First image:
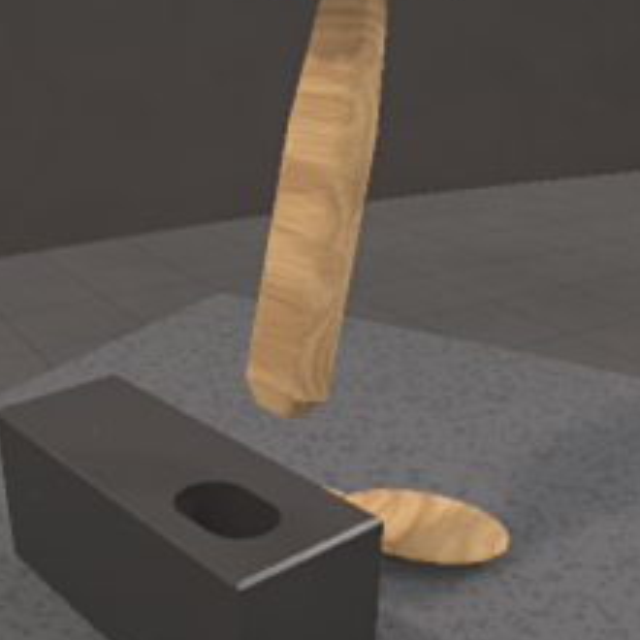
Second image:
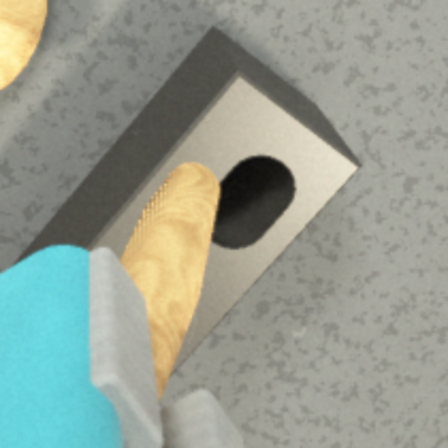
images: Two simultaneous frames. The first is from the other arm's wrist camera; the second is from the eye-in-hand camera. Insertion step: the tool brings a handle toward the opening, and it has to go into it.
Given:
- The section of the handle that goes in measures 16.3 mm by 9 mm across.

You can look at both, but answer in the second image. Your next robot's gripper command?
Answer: Swing the handle's tail end 7.8 deg to the right and 11.4 deg further from the camera, pivoting on its leading end. Twist it 2.7 deg clockwise, as seen from its tail end. Shift the handle 11.1 mm to the right and 10.5 mm further from the camera. Then guide it straight in.
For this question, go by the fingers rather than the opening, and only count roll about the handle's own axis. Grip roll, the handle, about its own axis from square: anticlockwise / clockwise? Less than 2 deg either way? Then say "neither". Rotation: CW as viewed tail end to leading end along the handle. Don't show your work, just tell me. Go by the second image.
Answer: Anticlockwise
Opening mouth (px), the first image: (226, 508)
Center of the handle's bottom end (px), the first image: (281, 409)
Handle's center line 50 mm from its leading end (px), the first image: (333, 118)
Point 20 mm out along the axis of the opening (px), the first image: (223, 398)
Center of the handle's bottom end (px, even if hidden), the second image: (182, 198)
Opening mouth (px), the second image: (247, 202)
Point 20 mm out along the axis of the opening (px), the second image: (267, 253)
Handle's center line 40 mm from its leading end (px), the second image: (154, 280)
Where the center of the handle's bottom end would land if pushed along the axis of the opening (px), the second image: (175, 170)
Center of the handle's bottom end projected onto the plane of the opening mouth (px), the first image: (281, 474)
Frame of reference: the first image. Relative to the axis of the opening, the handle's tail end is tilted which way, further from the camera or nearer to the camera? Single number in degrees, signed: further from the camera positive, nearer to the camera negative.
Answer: +8.9
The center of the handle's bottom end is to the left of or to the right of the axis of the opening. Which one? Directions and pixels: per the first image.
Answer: Right
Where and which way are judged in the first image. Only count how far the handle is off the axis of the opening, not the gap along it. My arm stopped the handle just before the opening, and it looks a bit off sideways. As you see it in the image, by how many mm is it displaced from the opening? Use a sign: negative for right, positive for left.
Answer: -9.5 mm
